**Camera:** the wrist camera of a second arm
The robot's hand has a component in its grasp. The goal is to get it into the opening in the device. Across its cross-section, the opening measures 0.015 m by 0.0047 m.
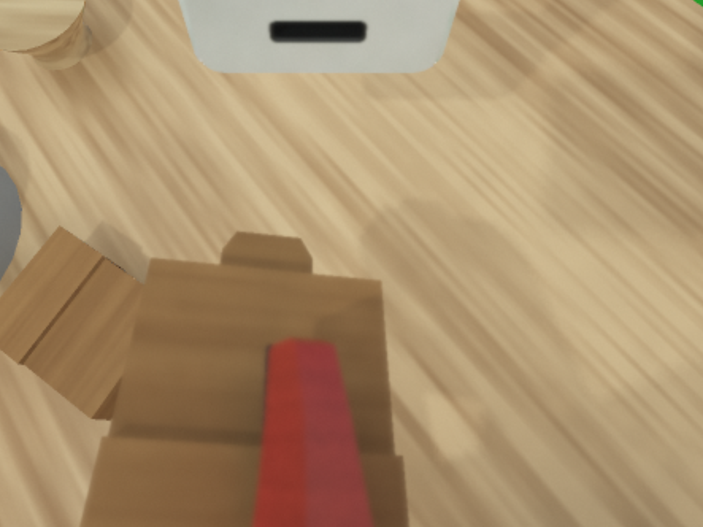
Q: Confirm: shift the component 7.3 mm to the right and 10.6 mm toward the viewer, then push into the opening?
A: No. Tilt the component's tail end 17° away from the viewer, pivoting on its tip. Turn it 10° anticlockwise, as seen from its tail end. Then make that move, and push it straight in.

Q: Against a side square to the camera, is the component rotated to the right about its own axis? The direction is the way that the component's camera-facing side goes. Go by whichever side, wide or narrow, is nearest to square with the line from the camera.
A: yes

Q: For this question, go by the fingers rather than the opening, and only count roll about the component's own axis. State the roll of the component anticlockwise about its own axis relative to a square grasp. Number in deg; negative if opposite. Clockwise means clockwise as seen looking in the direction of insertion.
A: +19
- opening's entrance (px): (318, 32)
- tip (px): (268, 239)
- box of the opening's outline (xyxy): [271, 23, 364, 41]
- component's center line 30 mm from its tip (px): (252, 442)
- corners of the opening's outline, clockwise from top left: (271, 23), (364, 23), (362, 41), (273, 41)
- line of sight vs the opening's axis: 52°
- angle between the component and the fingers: 17°
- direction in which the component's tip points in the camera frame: [0.01, -0.71, 0.70]
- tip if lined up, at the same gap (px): (317, 215)
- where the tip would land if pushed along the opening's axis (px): (275, 68)
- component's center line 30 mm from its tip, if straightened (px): (259, 455)
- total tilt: 17°
